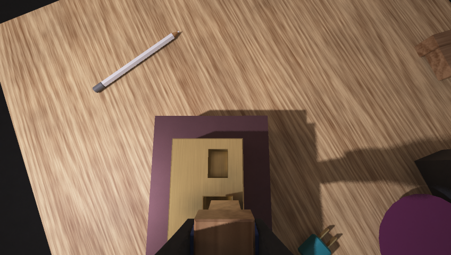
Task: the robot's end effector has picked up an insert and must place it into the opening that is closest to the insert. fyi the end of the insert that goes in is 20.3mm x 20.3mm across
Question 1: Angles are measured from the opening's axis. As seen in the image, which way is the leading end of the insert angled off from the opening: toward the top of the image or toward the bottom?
top
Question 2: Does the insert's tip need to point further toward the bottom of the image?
Yes
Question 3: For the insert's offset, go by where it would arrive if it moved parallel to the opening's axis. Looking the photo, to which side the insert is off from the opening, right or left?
Right
